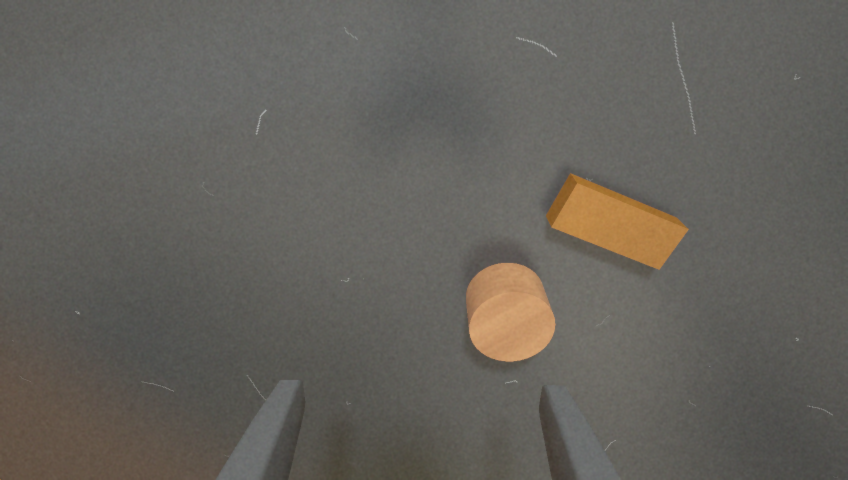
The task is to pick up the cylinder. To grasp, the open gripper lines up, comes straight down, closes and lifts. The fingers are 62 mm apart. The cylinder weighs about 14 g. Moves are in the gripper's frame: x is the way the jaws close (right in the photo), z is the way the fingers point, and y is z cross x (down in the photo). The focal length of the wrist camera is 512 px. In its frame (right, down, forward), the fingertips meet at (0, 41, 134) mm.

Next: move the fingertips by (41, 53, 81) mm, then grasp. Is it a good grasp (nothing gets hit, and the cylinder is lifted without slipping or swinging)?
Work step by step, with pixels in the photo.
Open fingertips: (446, 352) and (583, 355)
Their height above the table: 15 mm
Way in: clear.
The fingers overlap it by 8 mm from their tips.
They meet a corner or a slope.
That's too steep for friction to hold.
Answer: No.

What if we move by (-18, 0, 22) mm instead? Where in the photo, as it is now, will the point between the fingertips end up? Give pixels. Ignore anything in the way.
(363, 340)

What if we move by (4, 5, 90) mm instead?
(434, 248)

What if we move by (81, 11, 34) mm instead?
(667, 350)

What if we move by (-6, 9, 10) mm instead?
(400, 392)

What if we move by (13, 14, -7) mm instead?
(469, 454)

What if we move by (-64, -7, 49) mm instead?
(235, 270)

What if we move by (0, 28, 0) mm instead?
(420, 467)
